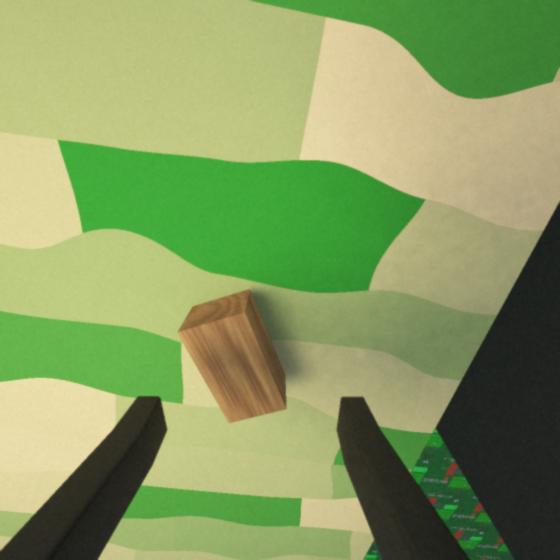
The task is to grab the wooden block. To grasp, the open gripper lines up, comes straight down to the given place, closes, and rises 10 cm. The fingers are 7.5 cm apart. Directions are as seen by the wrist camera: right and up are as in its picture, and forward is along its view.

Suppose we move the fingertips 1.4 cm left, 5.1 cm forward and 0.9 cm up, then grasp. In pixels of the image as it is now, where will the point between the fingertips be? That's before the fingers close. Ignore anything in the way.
(238, 358)

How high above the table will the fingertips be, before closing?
1.5 cm

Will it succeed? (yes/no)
yes
